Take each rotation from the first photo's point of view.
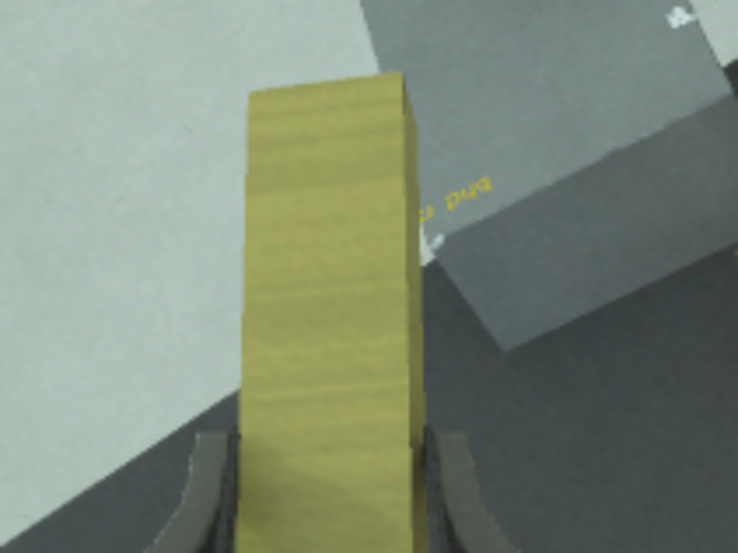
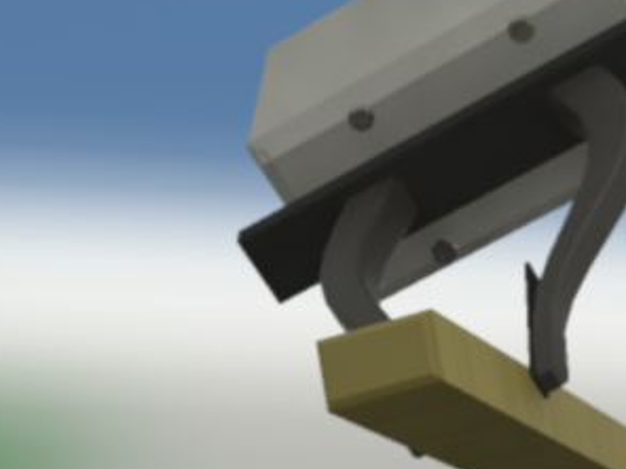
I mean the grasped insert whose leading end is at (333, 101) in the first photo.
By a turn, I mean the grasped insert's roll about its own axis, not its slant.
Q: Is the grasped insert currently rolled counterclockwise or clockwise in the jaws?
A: counterclockwise
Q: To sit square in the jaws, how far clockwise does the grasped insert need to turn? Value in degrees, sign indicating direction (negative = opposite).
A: 11.9
